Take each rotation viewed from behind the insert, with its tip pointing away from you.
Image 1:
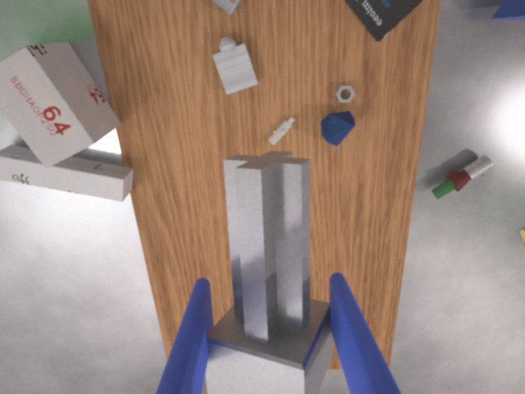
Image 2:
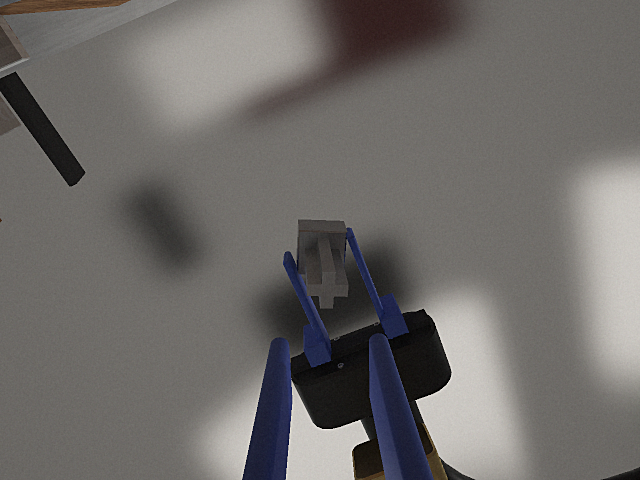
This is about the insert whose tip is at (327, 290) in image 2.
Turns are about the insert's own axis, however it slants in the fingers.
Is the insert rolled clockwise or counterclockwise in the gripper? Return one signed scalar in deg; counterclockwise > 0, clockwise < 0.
25

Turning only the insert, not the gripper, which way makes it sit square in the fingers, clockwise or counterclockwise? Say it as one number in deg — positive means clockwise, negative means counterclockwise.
25
